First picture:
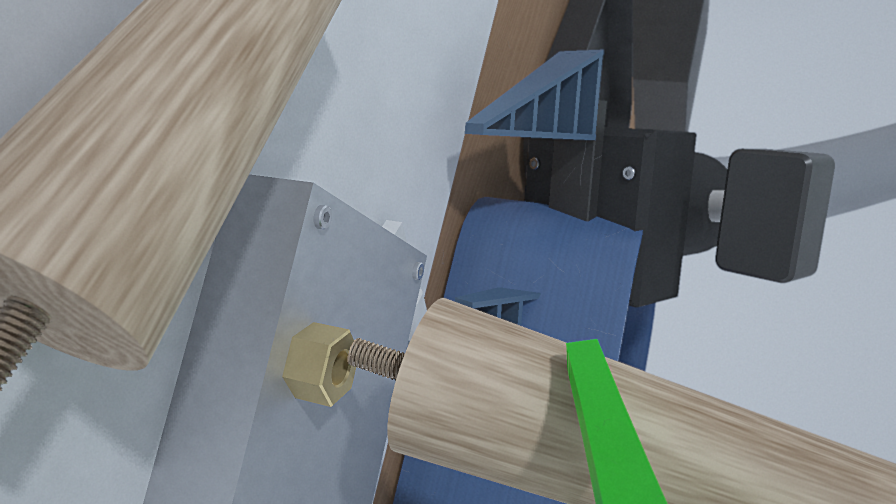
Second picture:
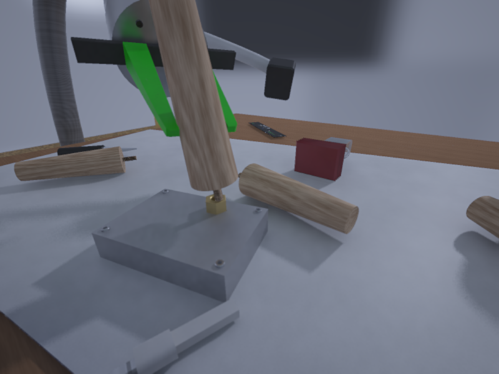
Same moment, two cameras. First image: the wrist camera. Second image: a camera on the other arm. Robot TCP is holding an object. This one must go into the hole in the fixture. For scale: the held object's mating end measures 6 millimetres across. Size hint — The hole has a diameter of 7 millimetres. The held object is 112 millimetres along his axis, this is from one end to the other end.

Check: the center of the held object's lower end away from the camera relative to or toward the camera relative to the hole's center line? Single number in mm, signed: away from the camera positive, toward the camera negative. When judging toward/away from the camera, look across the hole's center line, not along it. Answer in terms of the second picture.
-3.5

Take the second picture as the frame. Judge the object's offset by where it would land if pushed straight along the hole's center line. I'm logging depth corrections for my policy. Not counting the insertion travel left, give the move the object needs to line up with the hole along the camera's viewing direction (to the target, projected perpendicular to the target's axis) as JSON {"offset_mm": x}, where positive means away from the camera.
{"offset_mm": 3.5}

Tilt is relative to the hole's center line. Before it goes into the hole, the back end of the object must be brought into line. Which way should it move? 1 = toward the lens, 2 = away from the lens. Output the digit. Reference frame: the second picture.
2

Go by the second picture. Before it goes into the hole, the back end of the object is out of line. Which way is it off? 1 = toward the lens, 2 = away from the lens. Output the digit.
1

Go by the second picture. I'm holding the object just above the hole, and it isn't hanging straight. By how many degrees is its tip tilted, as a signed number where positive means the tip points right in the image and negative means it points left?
8°

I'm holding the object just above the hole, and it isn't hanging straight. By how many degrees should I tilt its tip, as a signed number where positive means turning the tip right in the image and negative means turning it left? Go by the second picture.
-8°
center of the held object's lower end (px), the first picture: (353, 351)
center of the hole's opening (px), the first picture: (341, 368)
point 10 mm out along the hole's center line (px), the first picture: (386, 378)
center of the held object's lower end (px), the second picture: (219, 198)
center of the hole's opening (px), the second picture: (215, 197)
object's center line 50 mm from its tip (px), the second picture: (201, 125)
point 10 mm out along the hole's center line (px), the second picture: (214, 184)
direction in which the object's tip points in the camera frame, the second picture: [0.14, 0.87, 0.47]
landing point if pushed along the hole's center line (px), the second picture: (219, 200)
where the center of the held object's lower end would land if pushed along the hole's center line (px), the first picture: (350, 350)
